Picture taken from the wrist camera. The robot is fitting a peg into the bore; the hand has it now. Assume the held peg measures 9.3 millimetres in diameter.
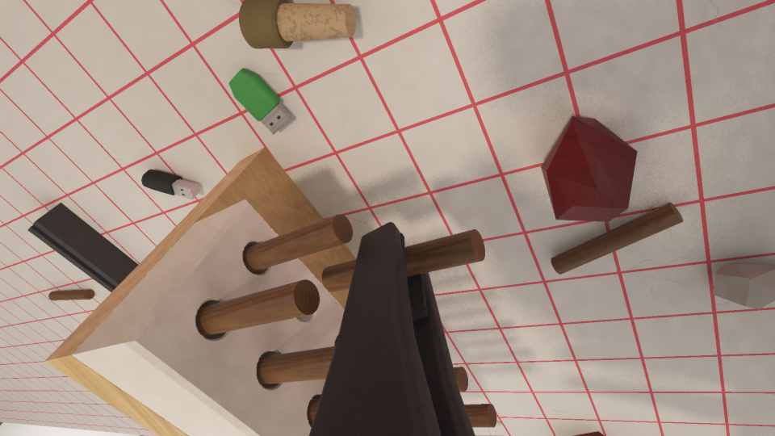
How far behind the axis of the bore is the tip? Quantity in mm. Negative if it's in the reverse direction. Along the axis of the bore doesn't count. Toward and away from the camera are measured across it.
-5

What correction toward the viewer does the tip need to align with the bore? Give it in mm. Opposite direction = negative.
-5

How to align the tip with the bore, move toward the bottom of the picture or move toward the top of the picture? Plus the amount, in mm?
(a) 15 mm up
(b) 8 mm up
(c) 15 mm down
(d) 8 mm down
d

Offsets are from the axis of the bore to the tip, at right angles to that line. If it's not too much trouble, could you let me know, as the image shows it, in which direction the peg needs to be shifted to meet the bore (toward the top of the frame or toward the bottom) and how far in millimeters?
Toward the bottom of the frame, 8 mm

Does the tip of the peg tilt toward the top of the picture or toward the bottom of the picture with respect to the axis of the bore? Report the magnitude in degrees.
1° up

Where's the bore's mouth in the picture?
[304, 306]

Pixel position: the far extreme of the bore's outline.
[315, 303]

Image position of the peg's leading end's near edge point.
[322, 280]

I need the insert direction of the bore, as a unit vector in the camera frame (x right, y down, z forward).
[-0.80, 0.27, 0.53]

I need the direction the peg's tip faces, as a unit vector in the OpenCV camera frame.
[-0.80, 0.25, 0.54]

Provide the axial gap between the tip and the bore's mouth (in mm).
21

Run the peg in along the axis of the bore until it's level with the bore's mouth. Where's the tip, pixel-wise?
[291, 289]

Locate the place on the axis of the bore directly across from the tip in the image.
[344, 297]

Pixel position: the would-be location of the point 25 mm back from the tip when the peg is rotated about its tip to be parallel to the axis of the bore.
[387, 264]

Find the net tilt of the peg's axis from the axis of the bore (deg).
1
